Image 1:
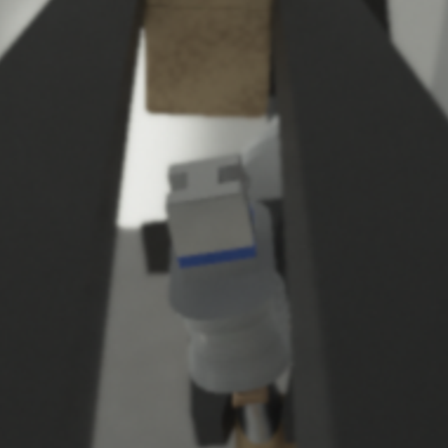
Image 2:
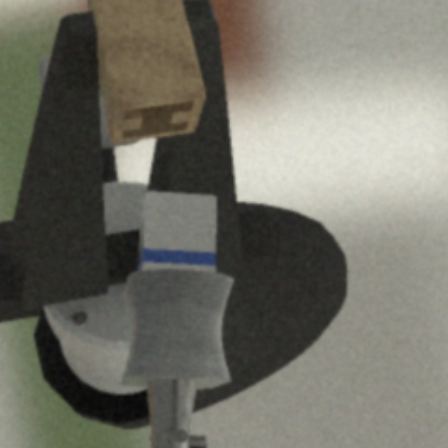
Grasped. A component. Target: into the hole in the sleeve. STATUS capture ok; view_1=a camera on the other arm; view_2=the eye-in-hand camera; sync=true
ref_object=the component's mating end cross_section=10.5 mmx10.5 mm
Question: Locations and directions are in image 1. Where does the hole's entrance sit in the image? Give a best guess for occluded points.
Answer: x=205, y=88
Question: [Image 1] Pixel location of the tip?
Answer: x=202, y=177
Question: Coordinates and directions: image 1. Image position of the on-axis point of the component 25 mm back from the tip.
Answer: x=235, y=312
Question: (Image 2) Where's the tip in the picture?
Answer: x=177, y=203
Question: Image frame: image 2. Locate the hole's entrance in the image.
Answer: x=156, y=120
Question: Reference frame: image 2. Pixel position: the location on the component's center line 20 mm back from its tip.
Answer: x=173, y=330
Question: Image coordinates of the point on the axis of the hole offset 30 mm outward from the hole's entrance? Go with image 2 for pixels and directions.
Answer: x=194, y=295
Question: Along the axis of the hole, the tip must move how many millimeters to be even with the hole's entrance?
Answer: 16 mm
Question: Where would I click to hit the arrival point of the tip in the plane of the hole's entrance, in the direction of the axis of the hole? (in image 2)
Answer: x=158, y=114
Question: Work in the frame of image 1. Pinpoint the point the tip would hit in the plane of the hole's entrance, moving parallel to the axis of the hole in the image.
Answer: x=205, y=79
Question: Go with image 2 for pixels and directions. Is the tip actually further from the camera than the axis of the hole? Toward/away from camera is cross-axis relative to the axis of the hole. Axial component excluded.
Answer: No
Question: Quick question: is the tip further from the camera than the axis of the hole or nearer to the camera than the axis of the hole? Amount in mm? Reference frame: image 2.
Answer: 2 mm nearer
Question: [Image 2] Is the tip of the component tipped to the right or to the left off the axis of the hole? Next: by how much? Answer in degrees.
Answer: 13 degrees right
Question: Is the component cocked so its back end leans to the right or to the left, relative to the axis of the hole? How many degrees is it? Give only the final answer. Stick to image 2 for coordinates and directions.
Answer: 13 degrees left
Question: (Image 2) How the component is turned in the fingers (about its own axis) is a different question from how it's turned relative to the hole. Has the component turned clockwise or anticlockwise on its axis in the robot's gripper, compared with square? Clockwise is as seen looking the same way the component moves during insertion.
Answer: Clockwise
